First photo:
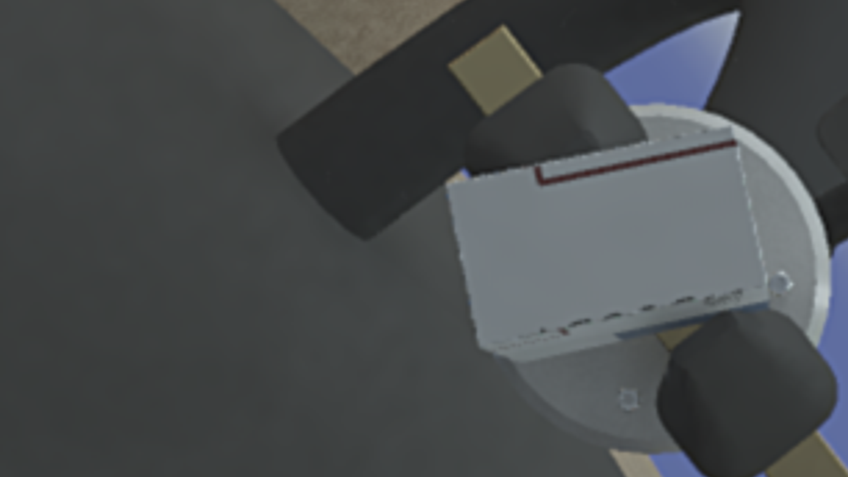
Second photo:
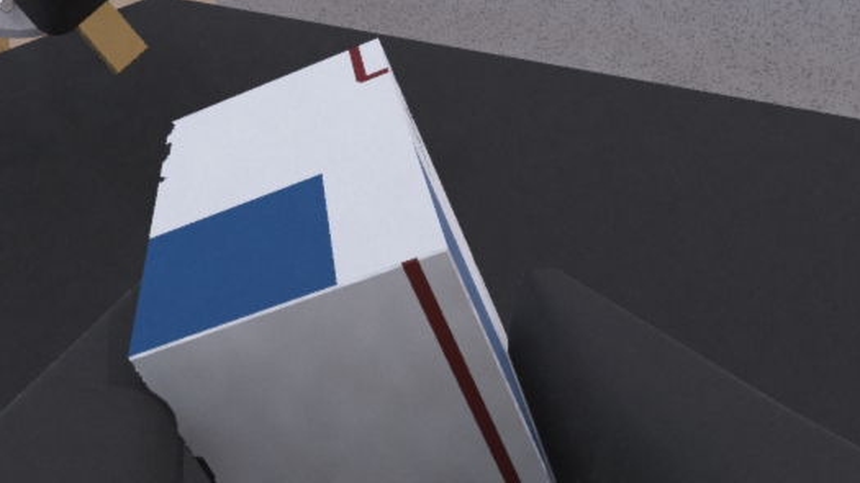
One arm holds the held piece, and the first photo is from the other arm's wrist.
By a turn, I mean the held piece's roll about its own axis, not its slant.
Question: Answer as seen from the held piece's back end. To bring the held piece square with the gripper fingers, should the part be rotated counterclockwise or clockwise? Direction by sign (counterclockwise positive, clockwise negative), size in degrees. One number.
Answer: -25
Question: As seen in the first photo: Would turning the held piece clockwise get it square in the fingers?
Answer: No
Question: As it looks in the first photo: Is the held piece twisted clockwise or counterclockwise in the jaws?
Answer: Clockwise
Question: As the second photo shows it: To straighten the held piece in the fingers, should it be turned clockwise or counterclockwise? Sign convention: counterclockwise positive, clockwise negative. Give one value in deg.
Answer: -25
